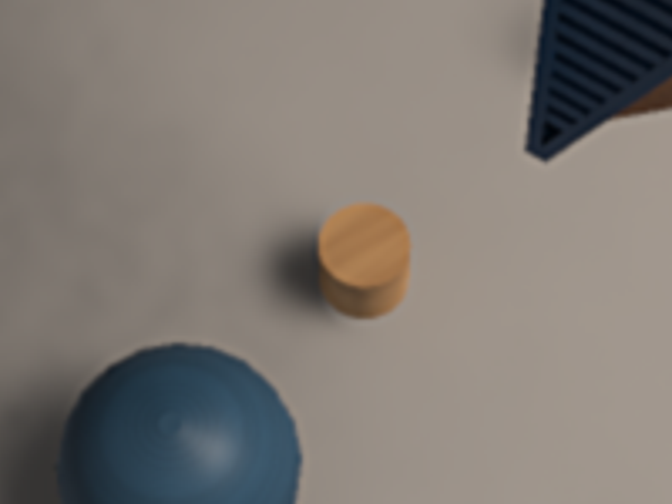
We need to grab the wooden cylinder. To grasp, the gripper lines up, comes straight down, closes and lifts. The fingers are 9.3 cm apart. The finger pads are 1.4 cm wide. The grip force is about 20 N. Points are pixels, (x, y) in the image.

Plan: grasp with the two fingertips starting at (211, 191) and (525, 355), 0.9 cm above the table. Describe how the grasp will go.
It's held firmly, and lifts cleanly.
